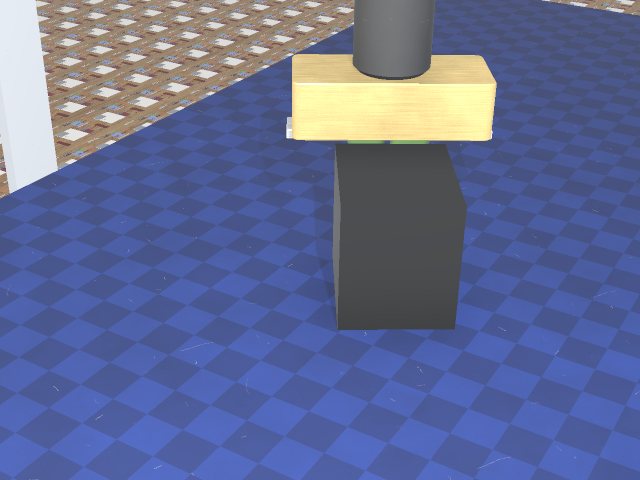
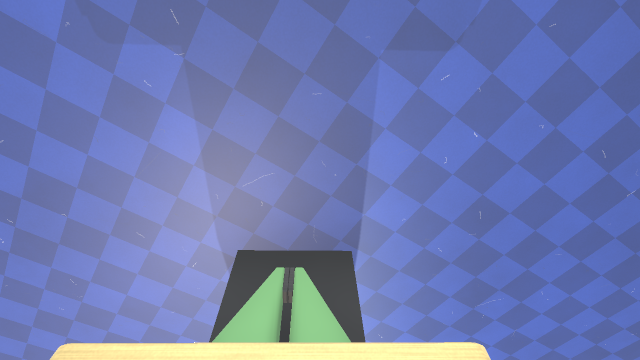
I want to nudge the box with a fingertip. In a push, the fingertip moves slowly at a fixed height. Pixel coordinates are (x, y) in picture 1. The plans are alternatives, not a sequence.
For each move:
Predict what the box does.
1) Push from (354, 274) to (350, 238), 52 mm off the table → It slides, and turns clockwise by about 10° (seen from above).
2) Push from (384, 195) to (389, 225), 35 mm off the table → It slides along with almost no turn.
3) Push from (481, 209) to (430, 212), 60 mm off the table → It slides, and turns clockwise by about 10° (seen from above).
